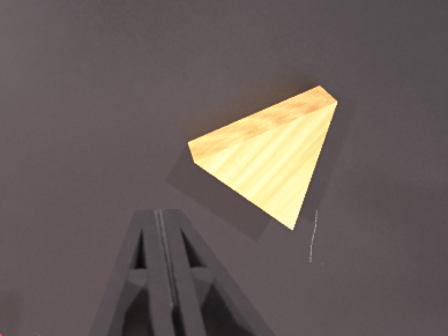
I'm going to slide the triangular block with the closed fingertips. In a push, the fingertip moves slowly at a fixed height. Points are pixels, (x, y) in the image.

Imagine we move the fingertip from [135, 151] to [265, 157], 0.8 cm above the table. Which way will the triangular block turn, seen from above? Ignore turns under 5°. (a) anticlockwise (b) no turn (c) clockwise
b

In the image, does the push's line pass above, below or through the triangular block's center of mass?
Through it

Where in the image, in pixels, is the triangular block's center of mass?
[268, 156]

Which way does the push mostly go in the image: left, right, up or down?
right
